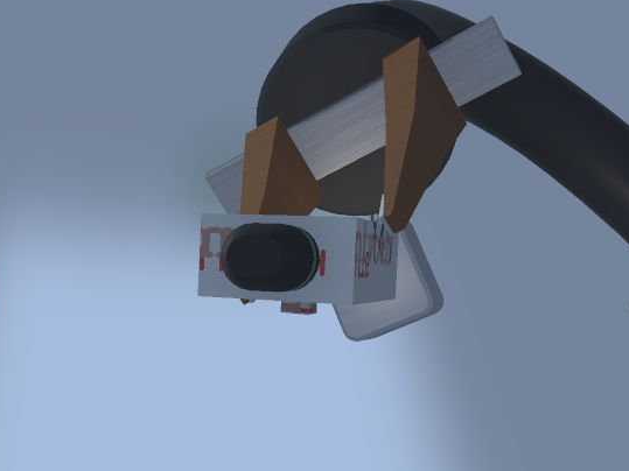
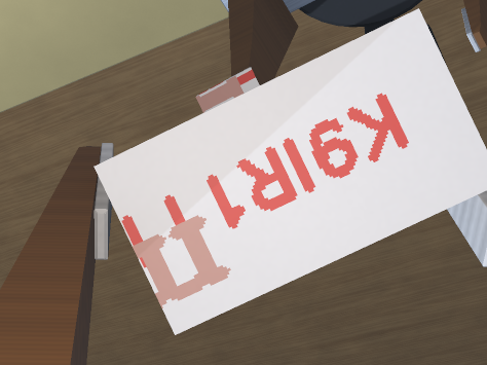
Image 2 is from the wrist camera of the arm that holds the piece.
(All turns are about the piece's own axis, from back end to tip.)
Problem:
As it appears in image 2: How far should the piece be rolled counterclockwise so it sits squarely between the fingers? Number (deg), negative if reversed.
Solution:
-26.9
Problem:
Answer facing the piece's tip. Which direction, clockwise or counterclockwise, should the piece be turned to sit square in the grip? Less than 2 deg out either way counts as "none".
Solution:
counterclockwise
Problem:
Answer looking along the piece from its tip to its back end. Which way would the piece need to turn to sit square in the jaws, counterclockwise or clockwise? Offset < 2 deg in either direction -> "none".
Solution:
counterclockwise
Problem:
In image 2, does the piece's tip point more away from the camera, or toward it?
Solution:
away
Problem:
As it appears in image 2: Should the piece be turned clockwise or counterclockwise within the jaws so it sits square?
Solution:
clockwise
